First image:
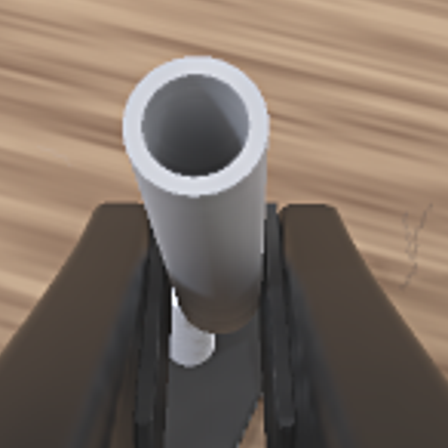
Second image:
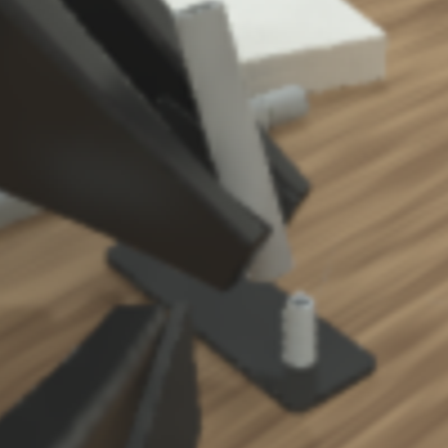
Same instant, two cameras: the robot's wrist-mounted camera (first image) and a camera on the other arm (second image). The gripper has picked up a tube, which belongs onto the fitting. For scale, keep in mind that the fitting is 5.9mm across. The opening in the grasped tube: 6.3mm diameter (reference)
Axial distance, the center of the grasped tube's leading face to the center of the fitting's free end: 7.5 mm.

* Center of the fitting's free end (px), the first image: (188, 291)
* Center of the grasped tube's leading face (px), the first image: (219, 292)
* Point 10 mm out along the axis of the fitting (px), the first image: (186, 244)
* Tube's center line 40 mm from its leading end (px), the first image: (201, 171)
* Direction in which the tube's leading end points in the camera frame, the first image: [0.03, 0.24, 0.97]
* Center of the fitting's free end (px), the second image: (300, 301)
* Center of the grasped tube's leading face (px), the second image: (270, 271)
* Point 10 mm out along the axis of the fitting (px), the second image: (300, 256)
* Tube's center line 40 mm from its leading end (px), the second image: (211, 57)
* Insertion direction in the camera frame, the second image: [-0.06, 0.78, 0.62]
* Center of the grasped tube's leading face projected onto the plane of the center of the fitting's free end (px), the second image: (271, 305)
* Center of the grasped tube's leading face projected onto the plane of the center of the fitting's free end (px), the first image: (218, 326)
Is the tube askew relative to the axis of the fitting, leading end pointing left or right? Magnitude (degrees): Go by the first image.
Right, 2°
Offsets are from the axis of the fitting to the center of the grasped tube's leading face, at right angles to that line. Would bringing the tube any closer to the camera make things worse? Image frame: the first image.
Yes
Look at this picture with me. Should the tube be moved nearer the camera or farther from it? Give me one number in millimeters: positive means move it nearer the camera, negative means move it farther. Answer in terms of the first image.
-4.3 mm
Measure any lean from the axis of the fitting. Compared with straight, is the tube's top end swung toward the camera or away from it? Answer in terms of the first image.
The top end is swung toward the camera.
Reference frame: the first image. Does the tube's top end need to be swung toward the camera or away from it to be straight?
The top end needs to be swung away from the camera.
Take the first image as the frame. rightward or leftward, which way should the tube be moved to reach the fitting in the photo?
leftward
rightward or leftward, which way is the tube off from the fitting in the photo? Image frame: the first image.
rightward
